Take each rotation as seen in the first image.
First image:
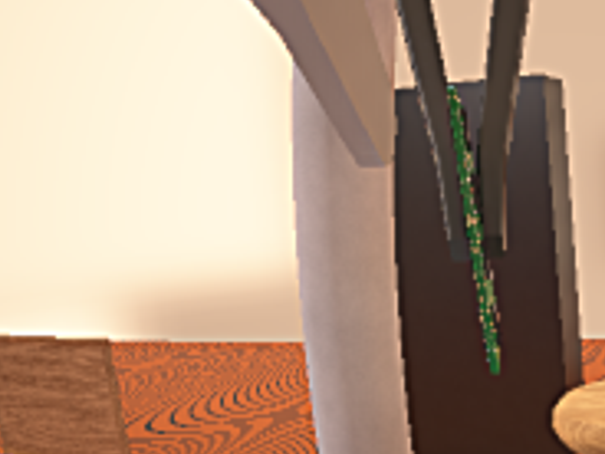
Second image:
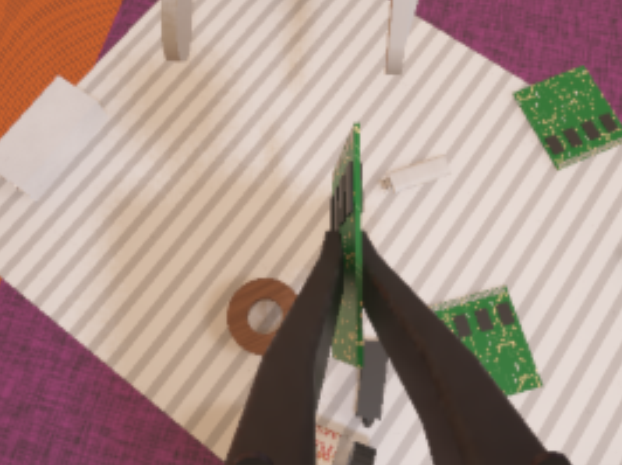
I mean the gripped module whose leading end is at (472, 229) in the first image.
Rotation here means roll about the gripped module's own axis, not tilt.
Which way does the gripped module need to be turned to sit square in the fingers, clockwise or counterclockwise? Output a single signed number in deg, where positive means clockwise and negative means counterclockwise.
4.1
